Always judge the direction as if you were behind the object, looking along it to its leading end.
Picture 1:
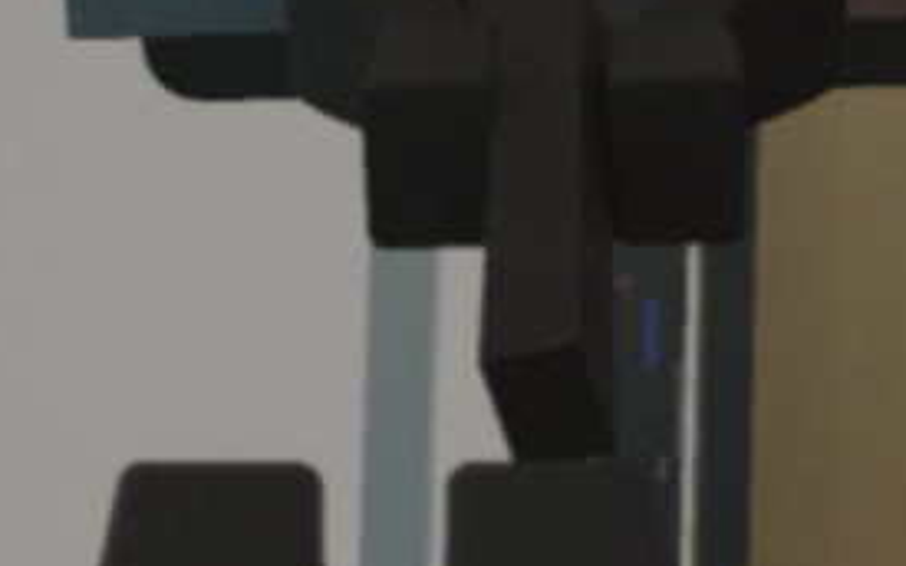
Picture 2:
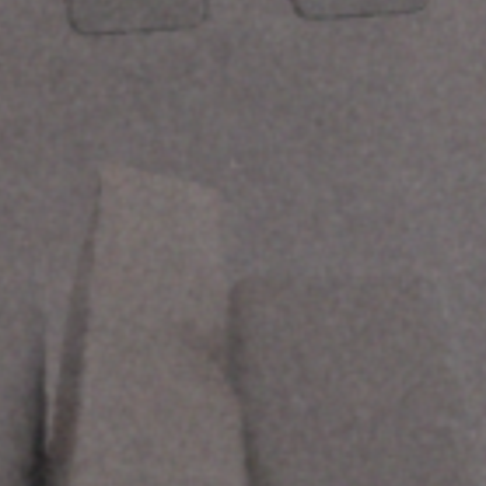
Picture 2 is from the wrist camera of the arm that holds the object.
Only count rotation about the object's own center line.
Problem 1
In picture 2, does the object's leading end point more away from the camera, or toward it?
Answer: Away
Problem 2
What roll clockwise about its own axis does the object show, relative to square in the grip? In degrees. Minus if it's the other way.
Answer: 14
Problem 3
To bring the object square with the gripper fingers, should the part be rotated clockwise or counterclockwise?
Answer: Counterclockwise
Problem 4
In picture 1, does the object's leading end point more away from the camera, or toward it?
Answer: Toward
